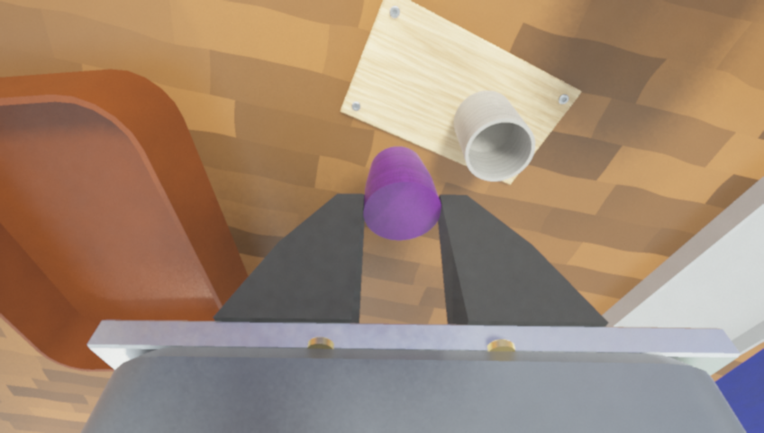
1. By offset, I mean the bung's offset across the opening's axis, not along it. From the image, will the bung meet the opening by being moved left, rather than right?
No
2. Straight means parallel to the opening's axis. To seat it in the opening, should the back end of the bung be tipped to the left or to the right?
left
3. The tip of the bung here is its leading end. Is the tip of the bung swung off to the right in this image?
No.
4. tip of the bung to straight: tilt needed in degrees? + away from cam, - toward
+7°
